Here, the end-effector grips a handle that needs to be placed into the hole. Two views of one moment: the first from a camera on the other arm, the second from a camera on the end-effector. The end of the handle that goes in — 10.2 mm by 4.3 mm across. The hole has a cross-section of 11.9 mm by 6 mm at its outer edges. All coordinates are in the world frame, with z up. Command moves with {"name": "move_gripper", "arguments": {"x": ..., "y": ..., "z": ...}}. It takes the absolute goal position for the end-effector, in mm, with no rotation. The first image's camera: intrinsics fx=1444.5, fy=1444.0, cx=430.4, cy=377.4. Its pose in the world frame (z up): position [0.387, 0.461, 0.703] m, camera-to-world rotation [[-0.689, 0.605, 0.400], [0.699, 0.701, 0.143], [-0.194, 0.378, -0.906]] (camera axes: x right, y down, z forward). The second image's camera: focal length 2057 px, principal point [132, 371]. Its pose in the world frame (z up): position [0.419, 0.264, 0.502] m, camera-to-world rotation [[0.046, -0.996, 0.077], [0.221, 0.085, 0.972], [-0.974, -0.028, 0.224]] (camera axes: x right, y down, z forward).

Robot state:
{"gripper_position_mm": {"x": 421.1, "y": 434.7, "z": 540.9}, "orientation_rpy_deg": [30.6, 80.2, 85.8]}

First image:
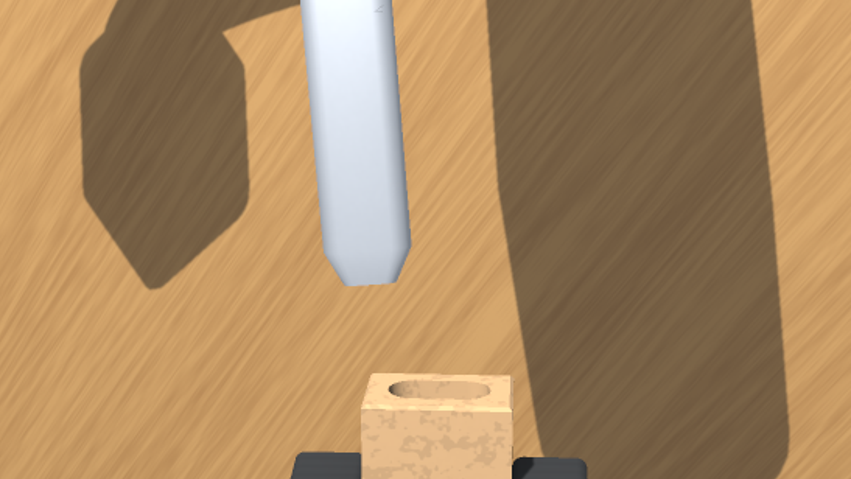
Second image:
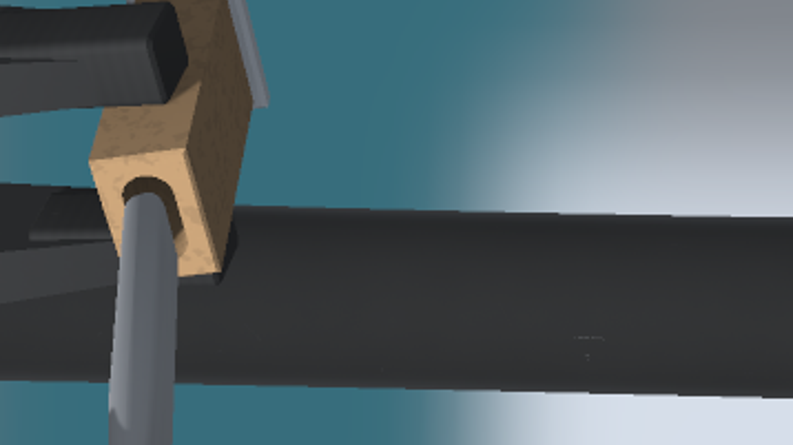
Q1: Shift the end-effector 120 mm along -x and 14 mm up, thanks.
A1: {"name": "move_gripper", "arguments": {"x": 301.1, "y": 434.7, "z": 554.9}}
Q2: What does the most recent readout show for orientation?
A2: [30.6, 80.2, 85.8]
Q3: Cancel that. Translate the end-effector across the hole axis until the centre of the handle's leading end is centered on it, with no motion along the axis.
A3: {"name": "move_gripper", "arguments": {"x": 414.9, "y": 440.7, "z": 543.3}}
